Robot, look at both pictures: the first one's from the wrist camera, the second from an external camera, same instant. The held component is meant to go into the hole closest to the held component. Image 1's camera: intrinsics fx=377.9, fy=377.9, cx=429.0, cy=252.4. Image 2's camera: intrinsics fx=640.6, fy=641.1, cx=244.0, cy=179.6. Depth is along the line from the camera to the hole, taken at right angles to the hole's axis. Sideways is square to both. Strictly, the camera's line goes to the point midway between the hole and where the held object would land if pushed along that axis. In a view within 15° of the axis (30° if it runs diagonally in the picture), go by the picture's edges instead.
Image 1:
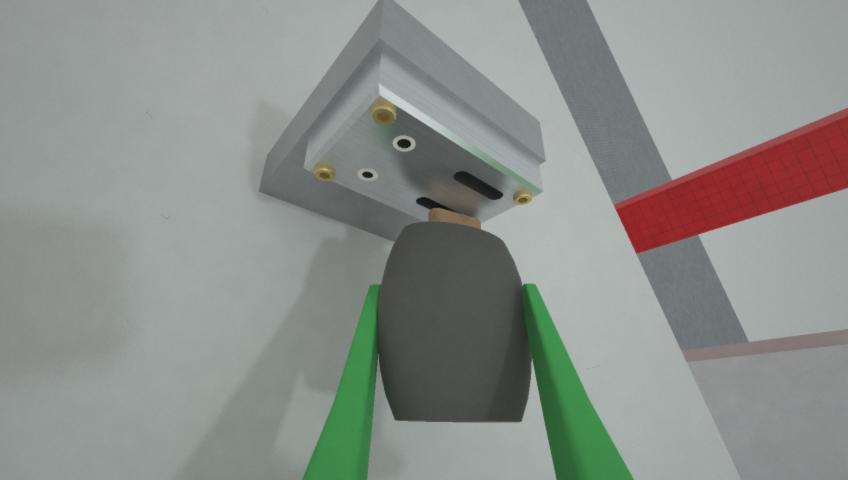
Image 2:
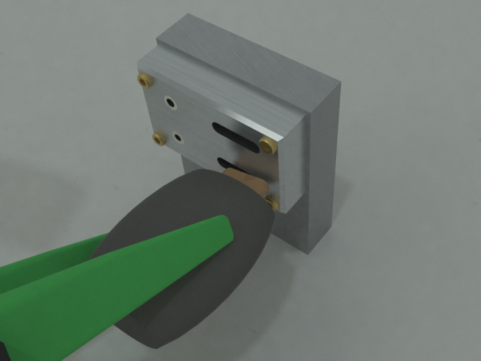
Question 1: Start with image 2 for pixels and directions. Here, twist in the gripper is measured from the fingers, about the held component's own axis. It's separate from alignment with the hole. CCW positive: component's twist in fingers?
-26°
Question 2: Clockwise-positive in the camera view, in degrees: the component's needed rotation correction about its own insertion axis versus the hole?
14°
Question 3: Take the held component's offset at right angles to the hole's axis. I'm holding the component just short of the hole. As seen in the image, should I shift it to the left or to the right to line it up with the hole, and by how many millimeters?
To the left, 4.2 mm
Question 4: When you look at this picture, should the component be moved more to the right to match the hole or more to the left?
left
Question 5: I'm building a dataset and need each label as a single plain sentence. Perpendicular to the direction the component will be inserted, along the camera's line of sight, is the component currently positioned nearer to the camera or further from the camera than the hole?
It is positioned nearer to the camera.
